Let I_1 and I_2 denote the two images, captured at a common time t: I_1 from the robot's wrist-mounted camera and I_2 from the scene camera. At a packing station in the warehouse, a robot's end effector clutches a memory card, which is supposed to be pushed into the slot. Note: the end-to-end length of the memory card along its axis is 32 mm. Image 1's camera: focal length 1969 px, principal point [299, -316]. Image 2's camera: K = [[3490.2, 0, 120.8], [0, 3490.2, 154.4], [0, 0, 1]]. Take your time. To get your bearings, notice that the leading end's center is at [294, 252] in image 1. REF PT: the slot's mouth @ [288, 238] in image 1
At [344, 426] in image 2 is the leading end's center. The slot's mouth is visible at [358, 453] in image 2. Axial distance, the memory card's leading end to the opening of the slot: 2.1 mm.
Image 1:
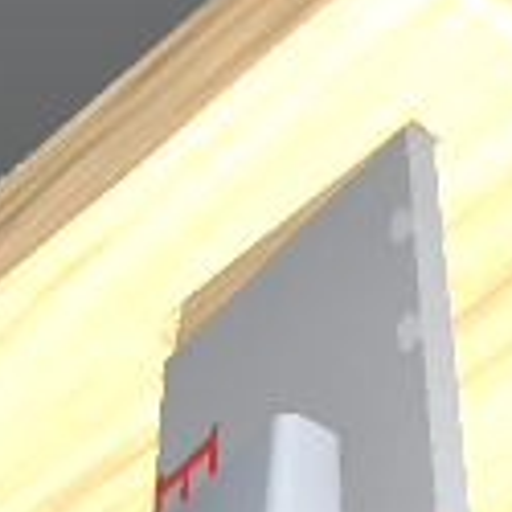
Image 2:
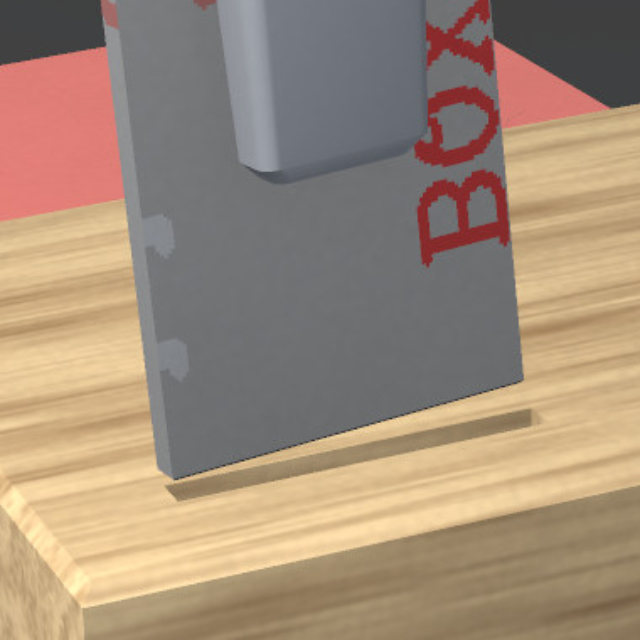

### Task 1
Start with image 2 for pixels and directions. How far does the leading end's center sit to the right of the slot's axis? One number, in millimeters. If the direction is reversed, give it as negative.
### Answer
-1

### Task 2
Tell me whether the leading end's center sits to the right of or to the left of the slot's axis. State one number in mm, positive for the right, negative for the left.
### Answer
-1
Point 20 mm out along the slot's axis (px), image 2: [346, 143]
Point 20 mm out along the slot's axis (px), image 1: [256, 505]
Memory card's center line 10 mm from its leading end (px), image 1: [294, 384]
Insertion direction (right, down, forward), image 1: [0.08, -0.44, 0.89]
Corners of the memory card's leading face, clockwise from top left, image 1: [163, 360], [405, 120], [434, 137], [191, 374]
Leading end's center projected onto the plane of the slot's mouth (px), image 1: [296, 229]
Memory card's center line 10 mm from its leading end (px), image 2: [327, 269]

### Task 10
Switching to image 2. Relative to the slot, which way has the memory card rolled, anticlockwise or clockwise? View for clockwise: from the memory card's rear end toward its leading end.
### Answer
Anticlockwise

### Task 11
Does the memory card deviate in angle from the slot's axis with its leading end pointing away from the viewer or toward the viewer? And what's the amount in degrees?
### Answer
4° toward

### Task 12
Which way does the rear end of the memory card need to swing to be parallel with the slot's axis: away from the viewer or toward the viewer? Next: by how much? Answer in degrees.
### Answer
4° toward
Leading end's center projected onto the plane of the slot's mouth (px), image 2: [345, 457]

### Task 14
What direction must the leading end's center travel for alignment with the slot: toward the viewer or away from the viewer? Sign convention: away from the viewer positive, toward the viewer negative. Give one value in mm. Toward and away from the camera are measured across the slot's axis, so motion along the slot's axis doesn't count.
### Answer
1

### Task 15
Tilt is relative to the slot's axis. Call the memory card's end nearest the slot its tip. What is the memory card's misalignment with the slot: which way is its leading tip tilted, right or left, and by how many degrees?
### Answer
Right, 4 degrees

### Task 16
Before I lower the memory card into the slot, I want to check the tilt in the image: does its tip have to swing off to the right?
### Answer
No

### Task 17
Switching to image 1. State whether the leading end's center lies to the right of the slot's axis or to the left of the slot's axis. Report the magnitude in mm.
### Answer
0 mm

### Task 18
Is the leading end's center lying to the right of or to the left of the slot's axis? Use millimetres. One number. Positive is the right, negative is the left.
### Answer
0
